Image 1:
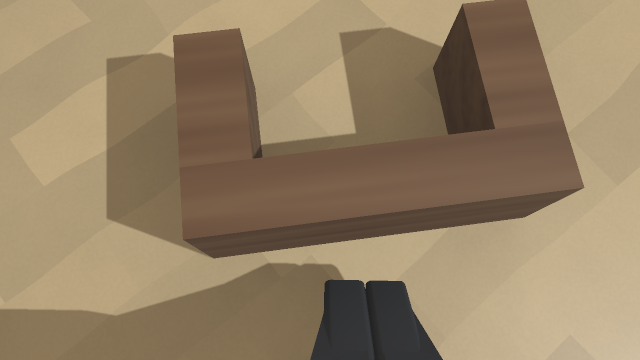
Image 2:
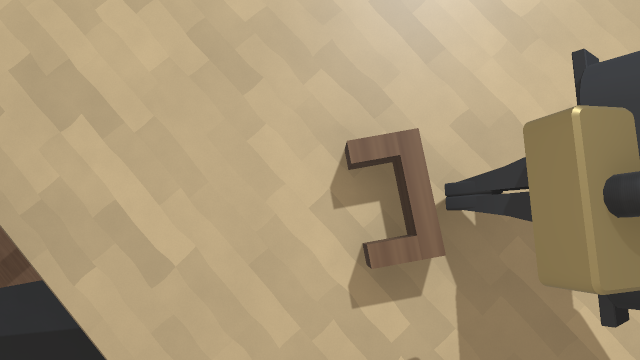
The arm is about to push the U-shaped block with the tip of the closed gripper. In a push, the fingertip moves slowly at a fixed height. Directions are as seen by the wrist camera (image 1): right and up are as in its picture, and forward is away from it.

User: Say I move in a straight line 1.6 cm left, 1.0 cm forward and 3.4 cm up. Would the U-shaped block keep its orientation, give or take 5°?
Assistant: No

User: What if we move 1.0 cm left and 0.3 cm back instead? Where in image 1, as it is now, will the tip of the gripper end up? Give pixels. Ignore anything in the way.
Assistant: [316, 309]
